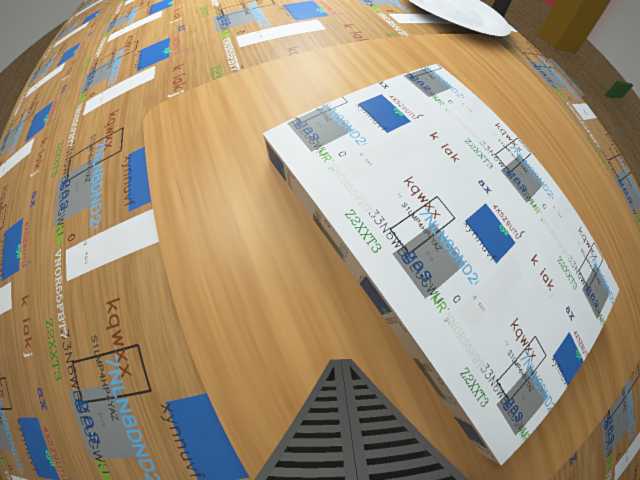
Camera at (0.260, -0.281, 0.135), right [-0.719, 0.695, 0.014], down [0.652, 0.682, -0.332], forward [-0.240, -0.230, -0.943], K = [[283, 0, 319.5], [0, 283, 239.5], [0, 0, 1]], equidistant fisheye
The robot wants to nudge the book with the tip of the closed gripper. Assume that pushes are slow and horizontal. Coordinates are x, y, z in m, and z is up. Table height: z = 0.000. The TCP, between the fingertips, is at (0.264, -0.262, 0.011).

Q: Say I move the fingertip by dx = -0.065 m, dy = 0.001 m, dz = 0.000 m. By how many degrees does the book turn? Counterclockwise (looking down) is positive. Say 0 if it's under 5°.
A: 0

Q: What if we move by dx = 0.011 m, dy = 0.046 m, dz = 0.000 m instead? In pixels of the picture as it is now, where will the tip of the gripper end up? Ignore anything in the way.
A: (392, 454)

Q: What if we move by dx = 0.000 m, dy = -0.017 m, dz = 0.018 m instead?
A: (312, 348)

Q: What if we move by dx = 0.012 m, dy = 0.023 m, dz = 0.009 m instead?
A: (360, 432)
